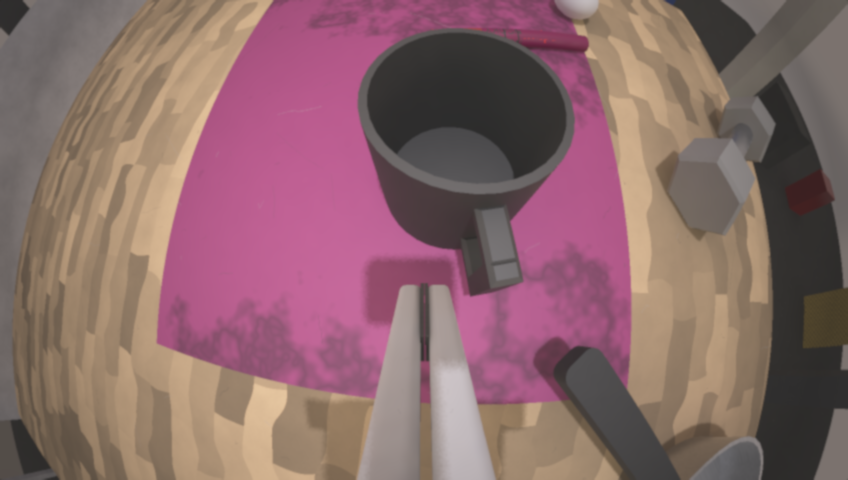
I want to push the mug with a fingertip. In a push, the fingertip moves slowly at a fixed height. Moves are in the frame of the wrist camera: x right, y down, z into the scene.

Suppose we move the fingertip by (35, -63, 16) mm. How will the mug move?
It slides, and turns counterclockwise by about 30° (seen from above).

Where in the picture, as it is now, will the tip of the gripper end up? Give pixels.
(507, 136)

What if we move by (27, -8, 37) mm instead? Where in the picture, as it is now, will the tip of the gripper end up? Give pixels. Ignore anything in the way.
(481, 264)

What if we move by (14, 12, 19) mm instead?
(457, 314)

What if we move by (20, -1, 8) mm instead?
(478, 287)

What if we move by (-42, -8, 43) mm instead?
(341, 262)

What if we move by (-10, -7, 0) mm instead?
(396, 276)

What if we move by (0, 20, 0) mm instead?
(424, 350)

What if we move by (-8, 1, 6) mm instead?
(404, 296)

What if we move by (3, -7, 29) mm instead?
(430, 269)
